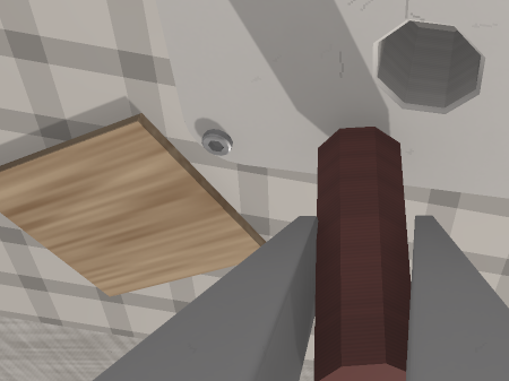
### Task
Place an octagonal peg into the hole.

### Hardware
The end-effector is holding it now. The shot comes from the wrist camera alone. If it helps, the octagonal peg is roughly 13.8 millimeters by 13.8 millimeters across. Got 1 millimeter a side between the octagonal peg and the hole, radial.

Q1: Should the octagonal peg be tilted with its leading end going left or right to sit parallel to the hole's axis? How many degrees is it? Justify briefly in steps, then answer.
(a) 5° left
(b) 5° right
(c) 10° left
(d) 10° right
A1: Leading end at (360, 157)
30 mm back along its center line: (364, 301)
If it were straight, that would be at (328, 301)
The difference has a component of 35.9 px right
At about 6.85 px/mm, that's 35.9 / 6.85 = 5.2 mm
Its back end leans asin(5.2 / 30) = 10° that way, so its leading end points left
Answer: d
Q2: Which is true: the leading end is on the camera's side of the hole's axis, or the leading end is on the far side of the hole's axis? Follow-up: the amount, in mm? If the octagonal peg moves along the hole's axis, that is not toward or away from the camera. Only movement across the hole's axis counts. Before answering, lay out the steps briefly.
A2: Leading end at (360, 157), hole at (427, 69)
Gap along the axis ≈ 3.9 mm
Pushed straight in, it lands at (364, 142)
Its miss has a component of 84.1 px away from the camera
Scale that way ≈ 4.63 px/mm
Offset = 84.1 / 4.63 = 18.2 mm
Answer: 18.2 mm to the far side
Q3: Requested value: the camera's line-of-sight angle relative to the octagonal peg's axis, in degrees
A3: 44
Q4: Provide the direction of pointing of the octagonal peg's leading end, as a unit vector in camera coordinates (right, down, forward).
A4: [-0.08, -0.79, 0.61]
